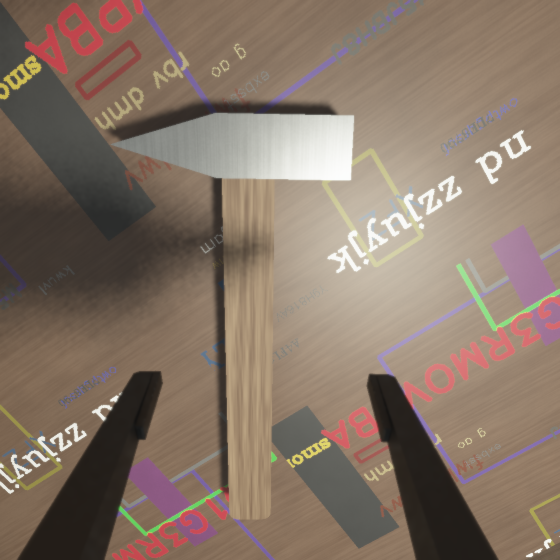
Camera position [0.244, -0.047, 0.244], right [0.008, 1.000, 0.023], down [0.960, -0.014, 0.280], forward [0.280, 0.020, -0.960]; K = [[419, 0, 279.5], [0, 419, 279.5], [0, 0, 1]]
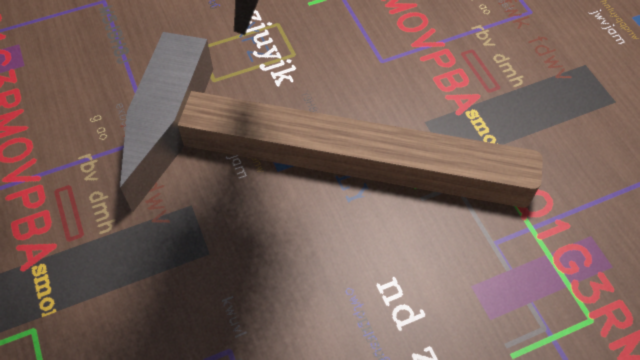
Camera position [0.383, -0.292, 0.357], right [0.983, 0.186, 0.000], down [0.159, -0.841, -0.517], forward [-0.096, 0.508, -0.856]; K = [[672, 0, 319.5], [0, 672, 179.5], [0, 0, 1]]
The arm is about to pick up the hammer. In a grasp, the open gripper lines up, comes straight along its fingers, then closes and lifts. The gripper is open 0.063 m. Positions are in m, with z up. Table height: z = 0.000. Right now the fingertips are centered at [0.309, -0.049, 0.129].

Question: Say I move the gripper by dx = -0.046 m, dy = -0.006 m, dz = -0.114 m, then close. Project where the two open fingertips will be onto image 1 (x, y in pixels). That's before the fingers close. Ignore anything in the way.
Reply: [195, 193] and [312, 196]

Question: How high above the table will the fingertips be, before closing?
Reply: 0.015 m

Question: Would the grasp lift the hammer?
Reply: Yes.

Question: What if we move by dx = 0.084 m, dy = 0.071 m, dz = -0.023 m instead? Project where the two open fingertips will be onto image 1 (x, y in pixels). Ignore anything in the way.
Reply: [364, 526] and [512, 526]

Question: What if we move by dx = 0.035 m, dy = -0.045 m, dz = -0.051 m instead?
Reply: [94, 391] and [237, 393]

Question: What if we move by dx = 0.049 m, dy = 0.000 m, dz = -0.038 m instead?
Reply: [194, 435] and [342, 436]

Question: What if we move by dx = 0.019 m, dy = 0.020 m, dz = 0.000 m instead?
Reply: [231, 429] and [426, 430]
